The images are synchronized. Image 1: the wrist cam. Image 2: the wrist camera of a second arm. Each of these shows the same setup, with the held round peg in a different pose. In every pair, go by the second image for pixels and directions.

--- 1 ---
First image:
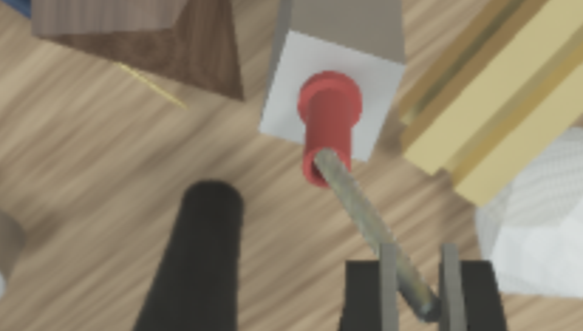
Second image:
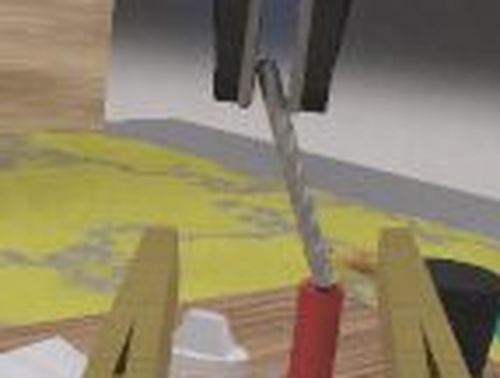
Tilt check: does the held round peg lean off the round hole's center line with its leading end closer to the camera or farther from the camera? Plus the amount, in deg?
3 degrees farther

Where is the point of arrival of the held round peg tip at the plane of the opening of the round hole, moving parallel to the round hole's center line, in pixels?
(324, 290)

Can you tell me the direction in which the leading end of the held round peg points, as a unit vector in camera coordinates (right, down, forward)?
[0.26, 0.94, 0.23]

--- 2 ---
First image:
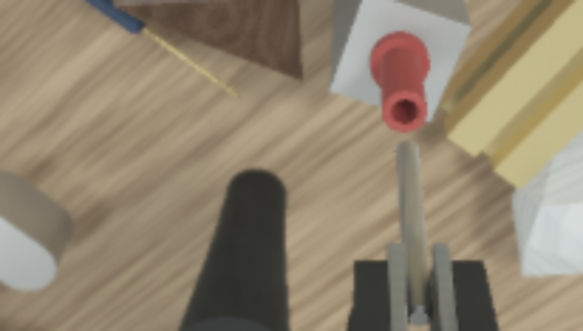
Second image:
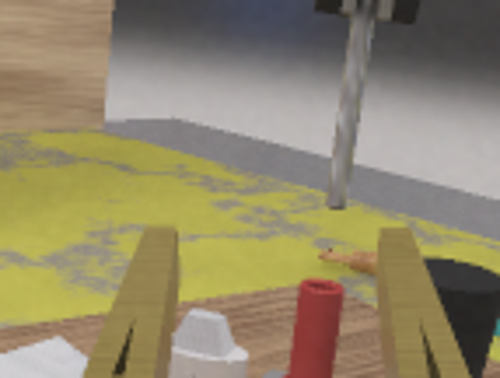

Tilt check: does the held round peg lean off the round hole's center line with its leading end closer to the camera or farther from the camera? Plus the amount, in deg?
3 degrees closer

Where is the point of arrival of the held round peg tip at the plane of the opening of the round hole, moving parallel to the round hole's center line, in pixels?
(324, 286)

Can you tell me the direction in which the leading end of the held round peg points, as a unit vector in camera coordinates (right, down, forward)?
[-0.13, 0.97, 0.18]
